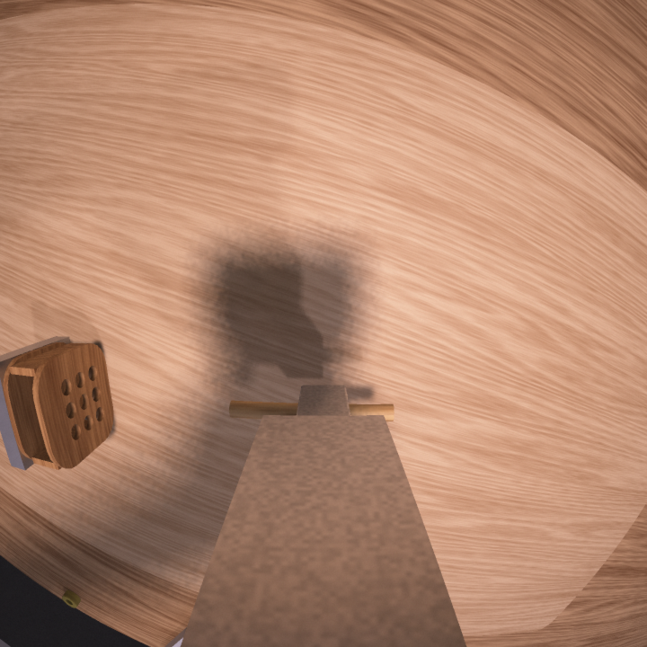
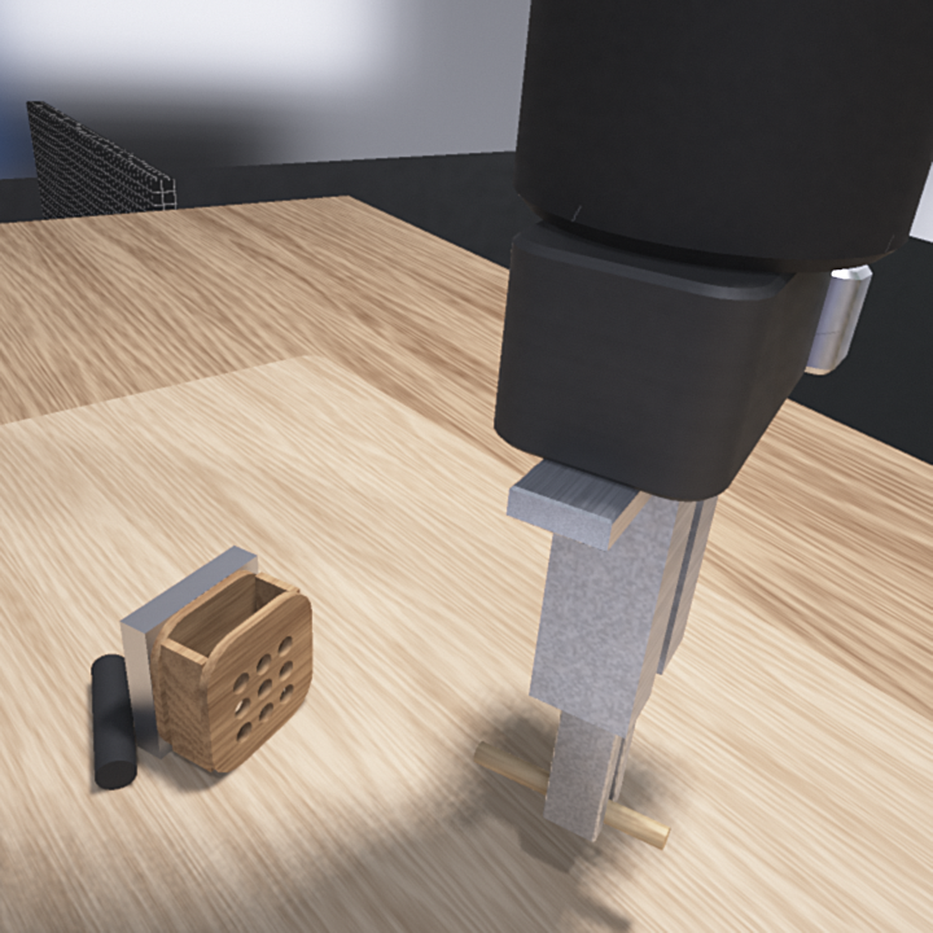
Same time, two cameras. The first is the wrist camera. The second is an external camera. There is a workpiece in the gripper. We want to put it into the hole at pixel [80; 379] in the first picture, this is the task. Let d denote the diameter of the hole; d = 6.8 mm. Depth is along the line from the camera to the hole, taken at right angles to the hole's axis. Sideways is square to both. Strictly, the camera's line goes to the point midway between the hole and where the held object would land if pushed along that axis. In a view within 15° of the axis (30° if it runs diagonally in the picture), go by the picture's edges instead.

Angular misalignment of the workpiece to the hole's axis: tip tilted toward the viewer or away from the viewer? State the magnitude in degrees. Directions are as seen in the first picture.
1° away
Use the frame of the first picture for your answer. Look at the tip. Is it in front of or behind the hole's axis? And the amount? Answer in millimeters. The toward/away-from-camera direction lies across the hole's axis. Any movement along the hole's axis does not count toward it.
7.0 mm in front
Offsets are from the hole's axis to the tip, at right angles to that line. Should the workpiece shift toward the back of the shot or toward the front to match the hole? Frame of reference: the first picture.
Toward the back
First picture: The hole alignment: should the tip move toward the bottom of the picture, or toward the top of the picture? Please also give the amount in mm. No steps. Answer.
6.8 mm up
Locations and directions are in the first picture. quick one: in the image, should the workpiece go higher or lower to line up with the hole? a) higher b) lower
a
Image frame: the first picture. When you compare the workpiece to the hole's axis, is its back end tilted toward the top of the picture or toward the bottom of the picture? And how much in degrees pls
1° down
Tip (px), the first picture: (231, 409)
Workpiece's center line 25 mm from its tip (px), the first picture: (304, 412)
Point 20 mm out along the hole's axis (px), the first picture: (117, 383)
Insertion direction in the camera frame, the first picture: [-1.00, 0.00, 0.01]
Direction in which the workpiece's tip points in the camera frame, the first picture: [-1.00, -0.01, 0.03]
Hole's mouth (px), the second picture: (286, 670)
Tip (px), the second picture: (478, 751)
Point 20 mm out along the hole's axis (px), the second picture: (337, 695)
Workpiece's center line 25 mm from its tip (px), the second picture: (560, 789)
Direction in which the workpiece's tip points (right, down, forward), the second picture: [-0.87, -0.28, 0.40]
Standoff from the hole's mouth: 71.0 mm
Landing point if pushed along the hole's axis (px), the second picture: (277, 654)
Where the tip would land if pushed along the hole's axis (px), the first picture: (69, 395)
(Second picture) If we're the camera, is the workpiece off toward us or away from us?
toward us
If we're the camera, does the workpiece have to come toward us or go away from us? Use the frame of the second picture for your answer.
away from us
